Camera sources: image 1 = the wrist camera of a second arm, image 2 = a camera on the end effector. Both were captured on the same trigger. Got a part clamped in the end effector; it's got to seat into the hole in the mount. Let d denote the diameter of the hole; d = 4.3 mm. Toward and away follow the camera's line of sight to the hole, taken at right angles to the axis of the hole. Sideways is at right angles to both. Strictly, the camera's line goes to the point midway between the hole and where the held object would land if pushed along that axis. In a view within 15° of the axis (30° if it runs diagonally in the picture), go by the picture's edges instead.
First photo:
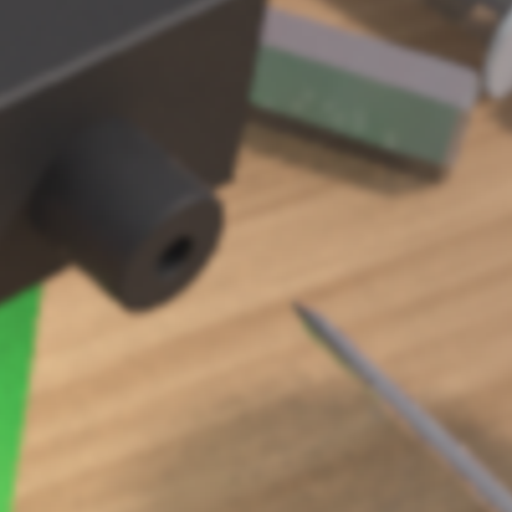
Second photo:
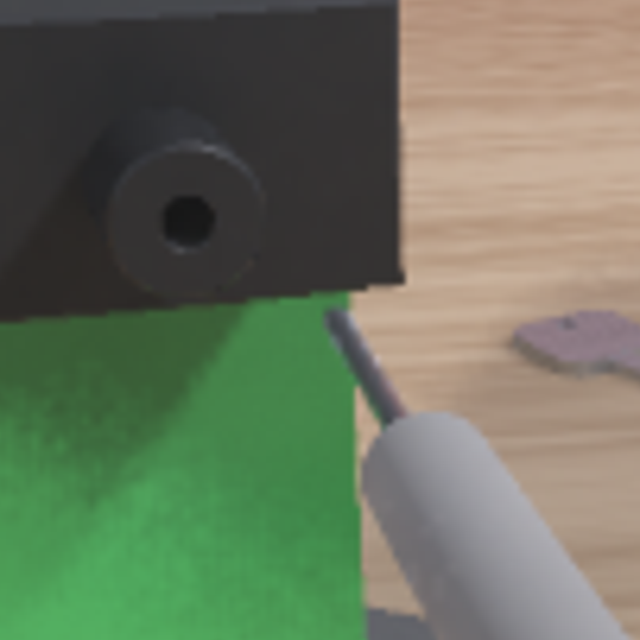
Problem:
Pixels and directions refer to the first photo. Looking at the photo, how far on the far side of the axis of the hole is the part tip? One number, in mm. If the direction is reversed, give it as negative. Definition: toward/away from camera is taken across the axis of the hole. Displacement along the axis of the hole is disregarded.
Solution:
+10.5

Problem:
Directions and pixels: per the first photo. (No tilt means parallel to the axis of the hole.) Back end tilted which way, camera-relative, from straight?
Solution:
Toward the camera.

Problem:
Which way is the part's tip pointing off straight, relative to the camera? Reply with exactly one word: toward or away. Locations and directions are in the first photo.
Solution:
away

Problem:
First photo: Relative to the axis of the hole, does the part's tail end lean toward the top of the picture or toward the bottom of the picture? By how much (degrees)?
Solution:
Down, 3 deg
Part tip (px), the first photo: [292, 301]
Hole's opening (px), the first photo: [174, 257]
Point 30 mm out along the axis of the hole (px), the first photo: [421, 474]
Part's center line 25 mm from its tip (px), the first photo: [476, 479]
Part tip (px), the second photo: [330, 308]
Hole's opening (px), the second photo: [187, 223]
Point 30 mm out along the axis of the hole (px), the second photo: [282, 363]
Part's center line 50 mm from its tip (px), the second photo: [491, 578]
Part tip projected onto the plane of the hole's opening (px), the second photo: [308, 281]
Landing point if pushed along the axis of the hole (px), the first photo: [243, 259]
